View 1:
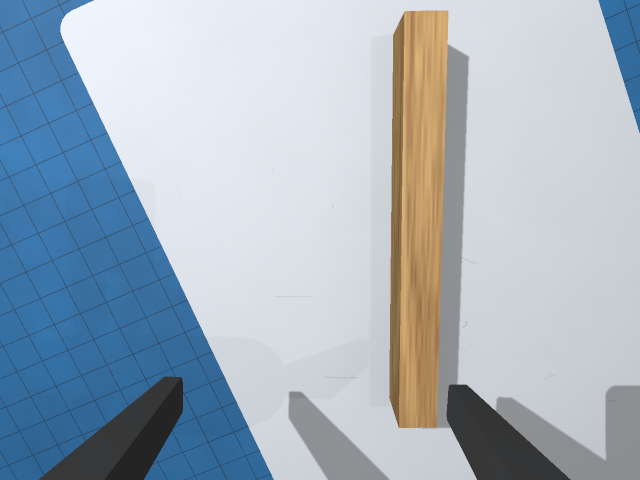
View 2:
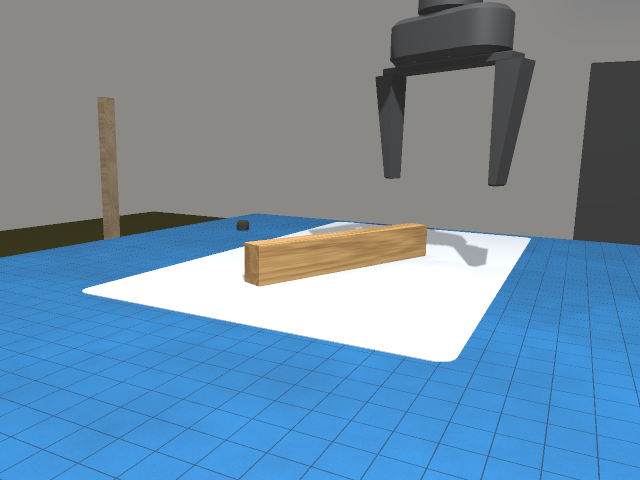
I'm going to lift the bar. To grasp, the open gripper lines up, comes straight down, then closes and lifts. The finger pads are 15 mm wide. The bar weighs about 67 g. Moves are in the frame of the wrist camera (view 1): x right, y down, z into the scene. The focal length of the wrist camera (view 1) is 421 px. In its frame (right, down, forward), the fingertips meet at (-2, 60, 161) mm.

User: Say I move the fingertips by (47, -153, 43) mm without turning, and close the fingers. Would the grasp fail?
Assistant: No
